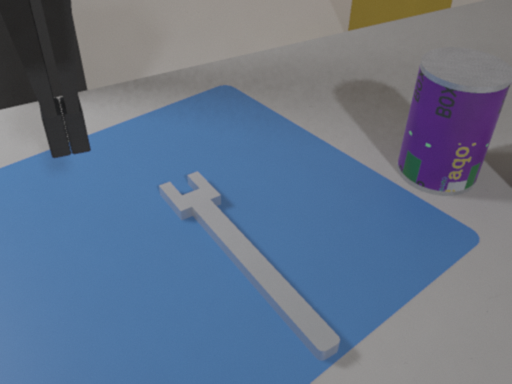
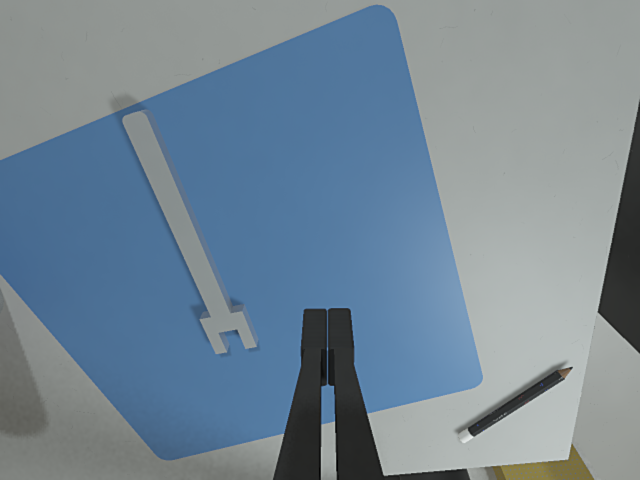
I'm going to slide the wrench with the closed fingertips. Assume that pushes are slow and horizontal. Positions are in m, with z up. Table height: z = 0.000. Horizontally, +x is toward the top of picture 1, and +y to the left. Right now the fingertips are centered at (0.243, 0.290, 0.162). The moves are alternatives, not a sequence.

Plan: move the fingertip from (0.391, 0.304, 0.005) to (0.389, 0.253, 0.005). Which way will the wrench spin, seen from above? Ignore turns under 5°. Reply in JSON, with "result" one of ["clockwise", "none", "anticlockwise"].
{"result": "clockwise"}

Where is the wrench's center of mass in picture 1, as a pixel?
(236, 246)

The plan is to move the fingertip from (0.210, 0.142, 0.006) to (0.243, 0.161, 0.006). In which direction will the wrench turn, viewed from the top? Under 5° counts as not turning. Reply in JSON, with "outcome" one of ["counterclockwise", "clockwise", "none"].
{"outcome": "none"}

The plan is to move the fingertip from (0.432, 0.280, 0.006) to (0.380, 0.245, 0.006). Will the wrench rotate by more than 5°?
No

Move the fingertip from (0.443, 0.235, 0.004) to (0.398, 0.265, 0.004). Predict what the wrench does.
It slides, and turns counterclockwise by about 15° (seen from above).

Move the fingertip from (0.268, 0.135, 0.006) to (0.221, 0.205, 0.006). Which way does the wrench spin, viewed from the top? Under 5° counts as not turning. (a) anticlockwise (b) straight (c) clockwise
c

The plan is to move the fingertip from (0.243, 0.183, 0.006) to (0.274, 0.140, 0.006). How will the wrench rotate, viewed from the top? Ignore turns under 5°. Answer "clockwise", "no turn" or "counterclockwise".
counterclockwise

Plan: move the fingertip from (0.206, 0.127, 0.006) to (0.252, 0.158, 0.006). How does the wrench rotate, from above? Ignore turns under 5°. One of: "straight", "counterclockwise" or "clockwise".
straight

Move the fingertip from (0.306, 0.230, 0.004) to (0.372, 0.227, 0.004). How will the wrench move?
It slides, and turns clockwise by about 10° (seen from above).

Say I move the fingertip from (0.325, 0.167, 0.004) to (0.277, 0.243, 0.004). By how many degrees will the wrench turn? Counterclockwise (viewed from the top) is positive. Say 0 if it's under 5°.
-39

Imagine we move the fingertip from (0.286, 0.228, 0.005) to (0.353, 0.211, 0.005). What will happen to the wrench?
It slides along with almost no turn.

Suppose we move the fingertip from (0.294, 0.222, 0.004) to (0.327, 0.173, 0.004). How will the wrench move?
It slides, and turns counterclockwise by about 25° (seen from above).

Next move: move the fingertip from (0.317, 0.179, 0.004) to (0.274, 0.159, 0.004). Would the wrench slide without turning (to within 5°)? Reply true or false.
true
